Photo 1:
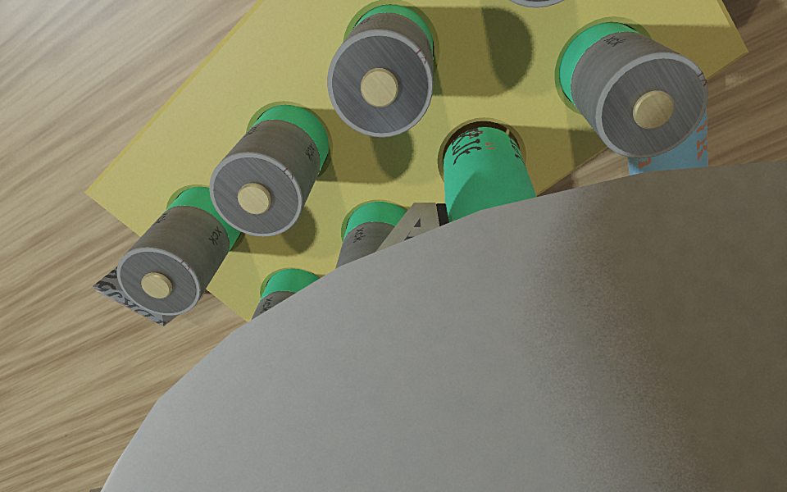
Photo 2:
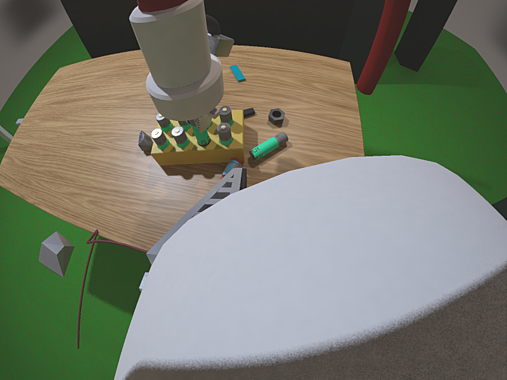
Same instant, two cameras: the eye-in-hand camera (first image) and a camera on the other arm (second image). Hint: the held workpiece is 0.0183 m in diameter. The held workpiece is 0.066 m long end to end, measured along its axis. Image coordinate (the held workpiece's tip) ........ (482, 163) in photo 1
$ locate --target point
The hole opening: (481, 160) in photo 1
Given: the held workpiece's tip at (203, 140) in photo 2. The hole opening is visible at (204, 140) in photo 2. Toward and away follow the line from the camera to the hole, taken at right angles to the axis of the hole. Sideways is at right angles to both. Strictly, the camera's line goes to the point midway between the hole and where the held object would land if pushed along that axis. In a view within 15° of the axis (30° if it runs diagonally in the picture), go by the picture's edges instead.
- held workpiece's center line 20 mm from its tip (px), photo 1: (489, 202)
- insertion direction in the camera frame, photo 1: [0.05, -0.52, 0.85]
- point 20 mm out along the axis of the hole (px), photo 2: (201, 132)
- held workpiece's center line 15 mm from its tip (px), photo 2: (201, 134)
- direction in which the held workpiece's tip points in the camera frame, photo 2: [0.02, 0.38, 0.93]
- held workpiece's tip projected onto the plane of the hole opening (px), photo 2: (204, 140)
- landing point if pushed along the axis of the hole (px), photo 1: (481, 160)
